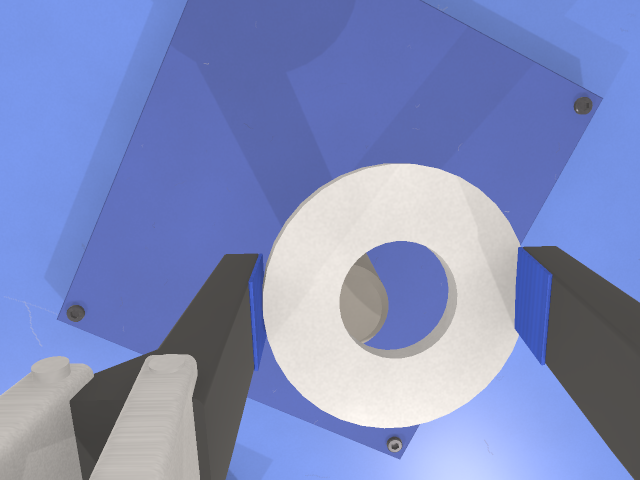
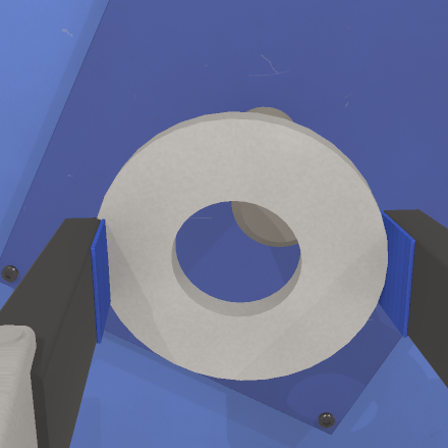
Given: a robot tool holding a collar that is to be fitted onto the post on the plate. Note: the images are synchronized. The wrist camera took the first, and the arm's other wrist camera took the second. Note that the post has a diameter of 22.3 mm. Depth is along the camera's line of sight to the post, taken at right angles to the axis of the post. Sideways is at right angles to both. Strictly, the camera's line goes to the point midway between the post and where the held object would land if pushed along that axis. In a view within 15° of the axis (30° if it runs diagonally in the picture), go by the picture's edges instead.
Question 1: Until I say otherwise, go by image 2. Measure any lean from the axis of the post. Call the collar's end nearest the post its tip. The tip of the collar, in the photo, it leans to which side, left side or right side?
right
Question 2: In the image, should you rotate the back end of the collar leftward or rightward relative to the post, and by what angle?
Rightward, 5.3°
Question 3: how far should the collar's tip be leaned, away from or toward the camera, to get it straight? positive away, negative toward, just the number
+2.8°
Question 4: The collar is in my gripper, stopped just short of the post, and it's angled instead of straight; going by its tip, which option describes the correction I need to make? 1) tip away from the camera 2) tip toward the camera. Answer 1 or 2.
1
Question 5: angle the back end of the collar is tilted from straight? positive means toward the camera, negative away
-2.8°
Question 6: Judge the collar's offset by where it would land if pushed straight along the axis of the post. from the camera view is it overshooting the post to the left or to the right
to the left
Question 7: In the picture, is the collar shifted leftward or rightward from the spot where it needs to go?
It's shifted leftward.
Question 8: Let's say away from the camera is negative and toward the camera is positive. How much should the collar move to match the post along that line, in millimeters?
+4.8 mm
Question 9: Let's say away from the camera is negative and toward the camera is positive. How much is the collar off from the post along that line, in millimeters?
-4.8 mm
